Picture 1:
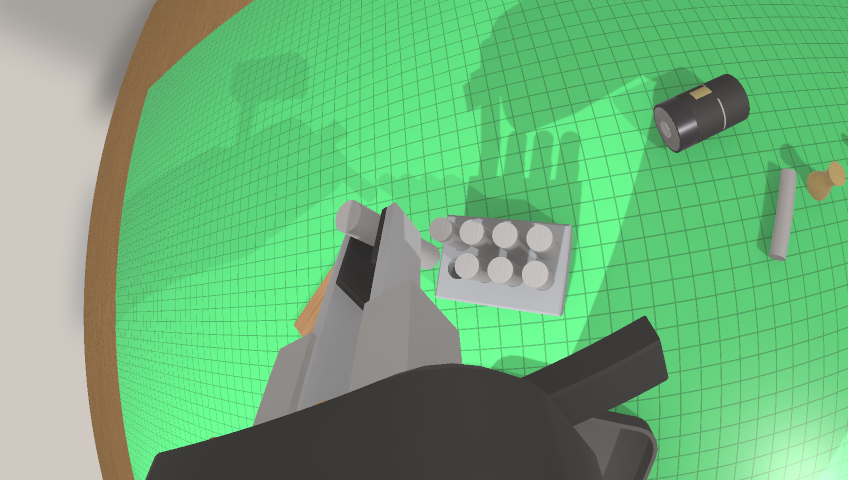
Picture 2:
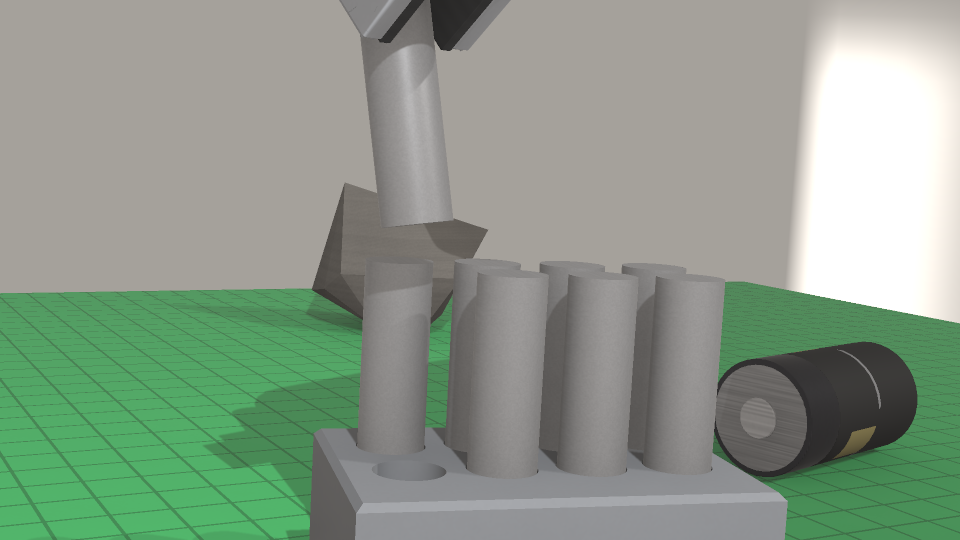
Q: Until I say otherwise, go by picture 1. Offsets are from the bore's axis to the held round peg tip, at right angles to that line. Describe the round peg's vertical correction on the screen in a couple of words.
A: Move it down

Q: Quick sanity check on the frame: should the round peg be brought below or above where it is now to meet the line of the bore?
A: Below

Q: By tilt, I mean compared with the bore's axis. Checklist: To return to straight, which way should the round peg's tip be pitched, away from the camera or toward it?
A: The tip should be pitched 8.6° away from the camera.

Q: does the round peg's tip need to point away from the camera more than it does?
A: yes

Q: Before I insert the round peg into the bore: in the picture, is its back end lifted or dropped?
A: Lifted

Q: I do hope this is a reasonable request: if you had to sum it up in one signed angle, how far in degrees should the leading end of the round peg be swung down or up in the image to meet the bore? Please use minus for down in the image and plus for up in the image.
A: +5.6°

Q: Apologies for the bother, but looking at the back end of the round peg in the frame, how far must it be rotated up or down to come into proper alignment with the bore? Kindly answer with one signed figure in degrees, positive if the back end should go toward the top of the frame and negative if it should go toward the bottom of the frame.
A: -5.6°
